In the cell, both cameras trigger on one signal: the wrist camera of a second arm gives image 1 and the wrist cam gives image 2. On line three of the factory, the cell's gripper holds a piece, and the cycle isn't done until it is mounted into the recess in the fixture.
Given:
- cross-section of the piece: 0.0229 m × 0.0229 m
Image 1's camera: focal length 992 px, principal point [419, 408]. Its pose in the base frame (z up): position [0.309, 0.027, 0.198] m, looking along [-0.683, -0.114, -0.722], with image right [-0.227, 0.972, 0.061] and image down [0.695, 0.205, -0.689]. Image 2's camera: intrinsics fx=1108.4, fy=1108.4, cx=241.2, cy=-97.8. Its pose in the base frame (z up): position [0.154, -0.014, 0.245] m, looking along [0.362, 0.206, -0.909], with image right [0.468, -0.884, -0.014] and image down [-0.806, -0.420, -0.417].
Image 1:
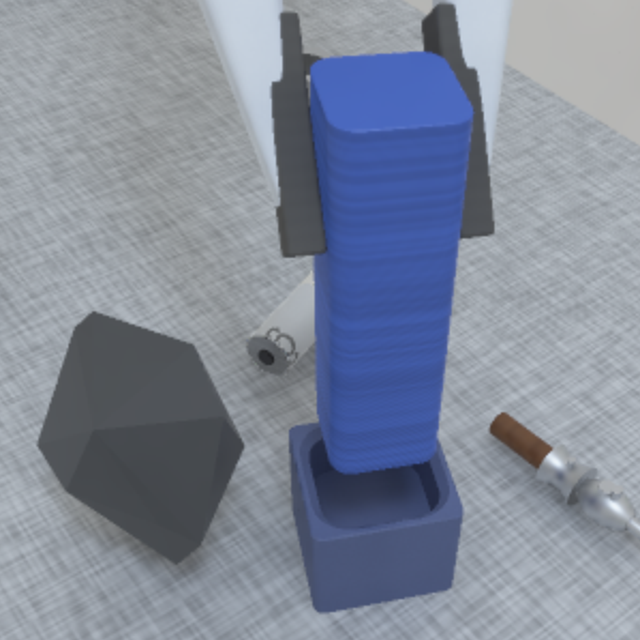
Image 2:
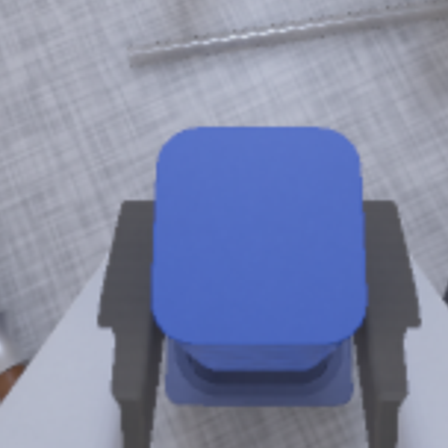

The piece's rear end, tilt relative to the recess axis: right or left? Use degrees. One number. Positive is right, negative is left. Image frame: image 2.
0
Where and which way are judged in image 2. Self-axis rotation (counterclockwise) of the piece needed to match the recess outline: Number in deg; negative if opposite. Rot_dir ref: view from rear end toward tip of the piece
0
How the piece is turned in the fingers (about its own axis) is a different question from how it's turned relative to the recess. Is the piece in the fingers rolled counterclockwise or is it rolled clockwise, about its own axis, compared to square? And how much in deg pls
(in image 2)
0°
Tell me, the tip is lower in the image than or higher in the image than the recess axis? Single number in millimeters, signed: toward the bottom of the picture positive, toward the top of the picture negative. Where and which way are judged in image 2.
0.0
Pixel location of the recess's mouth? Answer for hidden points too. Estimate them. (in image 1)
[373, 469]
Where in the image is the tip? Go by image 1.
[375, 428]
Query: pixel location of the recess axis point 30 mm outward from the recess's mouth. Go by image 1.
[377, 372]
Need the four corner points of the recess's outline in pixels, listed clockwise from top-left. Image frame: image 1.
[303, 434], [416, 417], [447, 506], [325, 526]
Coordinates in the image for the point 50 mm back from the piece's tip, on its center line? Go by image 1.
[383, 238]
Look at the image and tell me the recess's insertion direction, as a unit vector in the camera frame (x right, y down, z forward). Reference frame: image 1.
[-0.06, 0.69, 0.72]
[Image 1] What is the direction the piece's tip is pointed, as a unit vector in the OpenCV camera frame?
[-0.06, 0.69, 0.72]
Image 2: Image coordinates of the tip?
[258, 298]
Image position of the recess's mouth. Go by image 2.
[258, 305]
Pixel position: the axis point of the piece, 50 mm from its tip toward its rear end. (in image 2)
[258, 263]
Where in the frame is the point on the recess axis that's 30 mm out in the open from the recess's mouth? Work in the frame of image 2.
[258, 288]
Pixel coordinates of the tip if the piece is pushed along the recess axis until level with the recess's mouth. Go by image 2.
[258, 305]
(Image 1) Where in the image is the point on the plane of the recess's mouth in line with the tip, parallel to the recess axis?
[373, 469]
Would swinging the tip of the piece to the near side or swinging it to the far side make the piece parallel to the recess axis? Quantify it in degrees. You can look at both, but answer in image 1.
0°
